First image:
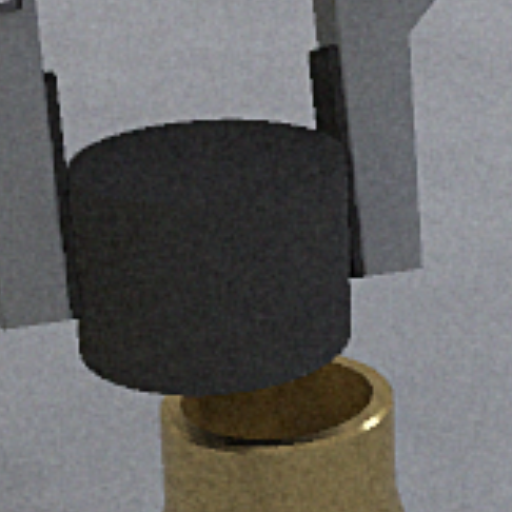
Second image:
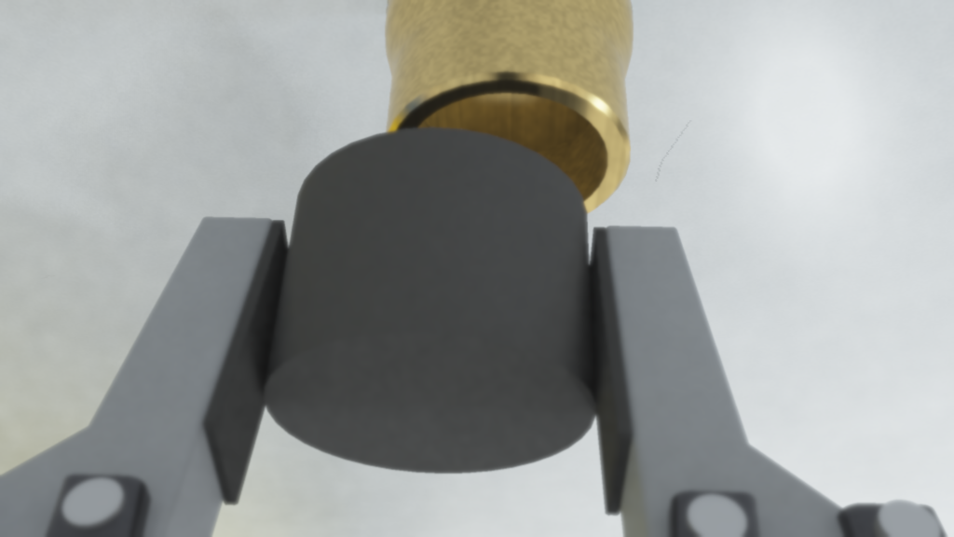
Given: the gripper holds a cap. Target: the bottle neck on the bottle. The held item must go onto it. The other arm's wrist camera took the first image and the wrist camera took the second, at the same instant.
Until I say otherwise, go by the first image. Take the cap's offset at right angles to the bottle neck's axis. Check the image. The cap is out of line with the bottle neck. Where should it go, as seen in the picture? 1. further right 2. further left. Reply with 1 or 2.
1
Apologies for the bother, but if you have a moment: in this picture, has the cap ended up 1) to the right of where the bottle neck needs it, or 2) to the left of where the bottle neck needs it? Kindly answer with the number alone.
2
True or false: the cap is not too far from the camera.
True
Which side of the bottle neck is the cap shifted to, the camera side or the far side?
The camera side, 2 mm.
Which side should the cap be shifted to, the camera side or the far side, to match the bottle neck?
The far side, 2 mm.
